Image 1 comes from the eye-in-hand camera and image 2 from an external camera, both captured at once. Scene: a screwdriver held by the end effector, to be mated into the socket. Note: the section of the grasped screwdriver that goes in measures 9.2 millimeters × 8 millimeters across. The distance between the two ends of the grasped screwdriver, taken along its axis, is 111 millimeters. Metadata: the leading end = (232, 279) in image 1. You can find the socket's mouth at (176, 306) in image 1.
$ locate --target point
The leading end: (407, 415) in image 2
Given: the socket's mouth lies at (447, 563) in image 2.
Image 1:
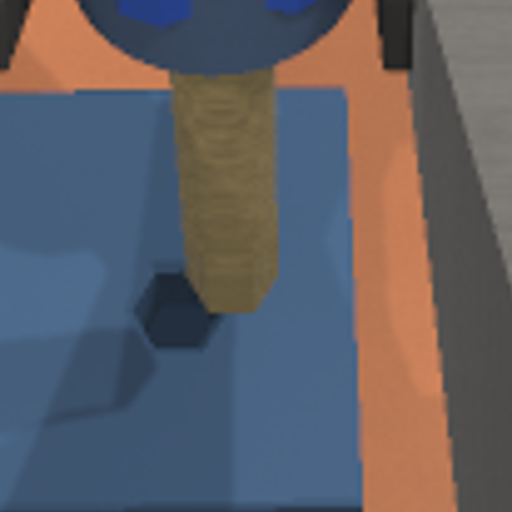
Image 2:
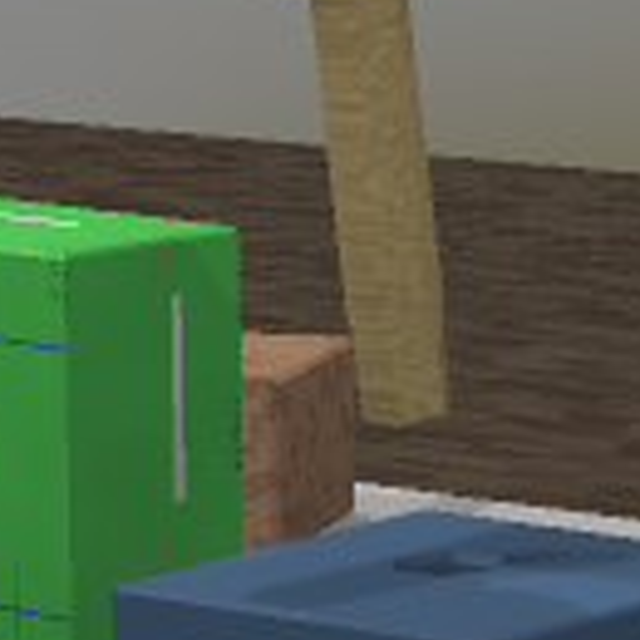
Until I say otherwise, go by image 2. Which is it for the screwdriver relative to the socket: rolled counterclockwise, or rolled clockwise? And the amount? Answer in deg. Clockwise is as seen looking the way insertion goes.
clockwise, 0.9 degrees

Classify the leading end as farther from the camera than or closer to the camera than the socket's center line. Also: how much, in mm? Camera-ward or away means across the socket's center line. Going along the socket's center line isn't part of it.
farther, 6 mm

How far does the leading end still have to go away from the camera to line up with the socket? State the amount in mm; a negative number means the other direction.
-6

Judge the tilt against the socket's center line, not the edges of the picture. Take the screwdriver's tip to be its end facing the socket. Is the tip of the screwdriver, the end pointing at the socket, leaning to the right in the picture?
Yes

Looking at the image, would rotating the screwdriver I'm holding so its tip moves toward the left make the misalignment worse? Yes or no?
No

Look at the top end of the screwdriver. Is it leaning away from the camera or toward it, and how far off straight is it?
Toward the camera, 7.6 degrees

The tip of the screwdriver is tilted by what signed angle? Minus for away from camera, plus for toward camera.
-7.6°

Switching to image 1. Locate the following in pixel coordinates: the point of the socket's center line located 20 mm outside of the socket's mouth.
(166, 231)

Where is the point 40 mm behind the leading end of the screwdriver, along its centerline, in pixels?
(219, 27)

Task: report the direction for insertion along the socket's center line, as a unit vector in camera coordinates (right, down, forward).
[0.00, 0.60, 0.80]

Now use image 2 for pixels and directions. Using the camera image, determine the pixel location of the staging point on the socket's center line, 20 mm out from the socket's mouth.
(444, 355)

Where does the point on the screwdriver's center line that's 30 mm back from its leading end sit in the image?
(372, 113)

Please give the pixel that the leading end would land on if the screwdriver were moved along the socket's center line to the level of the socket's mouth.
(409, 551)

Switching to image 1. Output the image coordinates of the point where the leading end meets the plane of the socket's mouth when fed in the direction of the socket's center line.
(235, 326)
